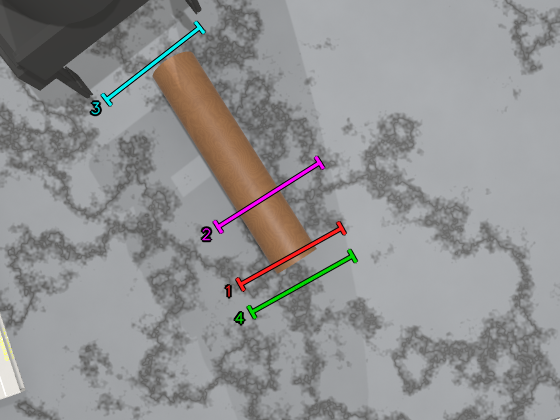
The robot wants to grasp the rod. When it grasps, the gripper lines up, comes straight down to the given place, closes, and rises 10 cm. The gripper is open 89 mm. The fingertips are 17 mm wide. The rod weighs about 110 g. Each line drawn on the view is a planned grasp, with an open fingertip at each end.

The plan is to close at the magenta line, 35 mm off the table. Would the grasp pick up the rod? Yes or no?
No
